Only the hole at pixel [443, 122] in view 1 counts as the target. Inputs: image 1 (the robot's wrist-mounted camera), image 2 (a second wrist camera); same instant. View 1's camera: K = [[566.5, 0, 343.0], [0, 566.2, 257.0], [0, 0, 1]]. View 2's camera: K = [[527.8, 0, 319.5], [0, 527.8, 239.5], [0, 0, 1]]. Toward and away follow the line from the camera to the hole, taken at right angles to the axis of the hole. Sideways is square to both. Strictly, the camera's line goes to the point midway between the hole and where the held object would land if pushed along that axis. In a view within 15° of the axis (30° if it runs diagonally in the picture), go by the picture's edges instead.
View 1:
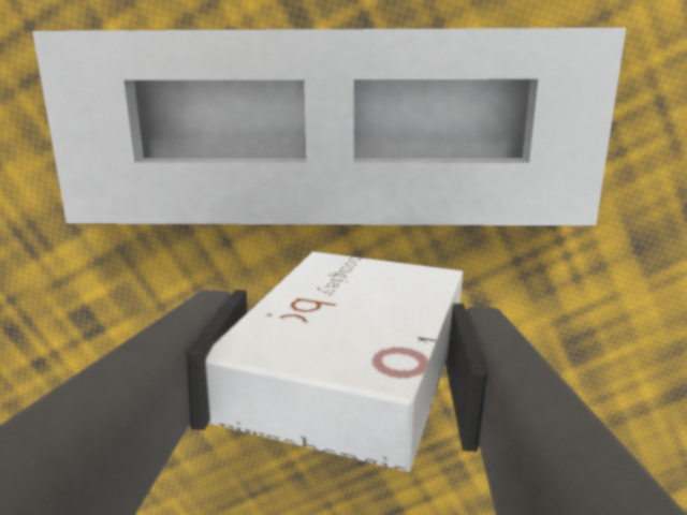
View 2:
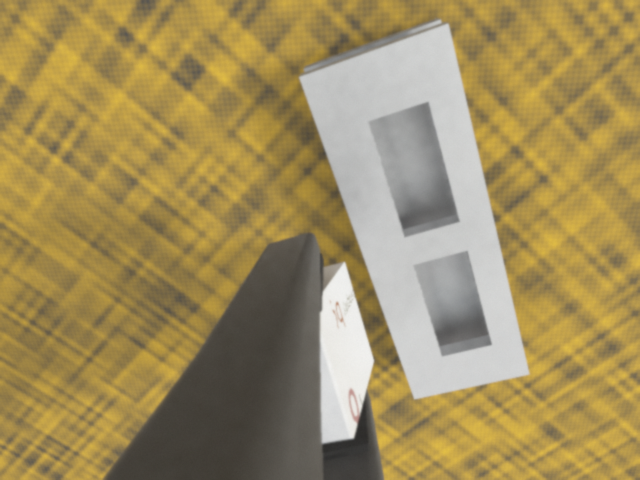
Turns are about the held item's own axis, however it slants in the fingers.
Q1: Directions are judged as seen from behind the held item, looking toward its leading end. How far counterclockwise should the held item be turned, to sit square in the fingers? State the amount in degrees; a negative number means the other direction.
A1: -2

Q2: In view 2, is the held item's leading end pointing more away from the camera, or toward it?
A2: away

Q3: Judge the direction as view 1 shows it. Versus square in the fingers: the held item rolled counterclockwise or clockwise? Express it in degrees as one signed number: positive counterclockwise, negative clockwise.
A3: +2
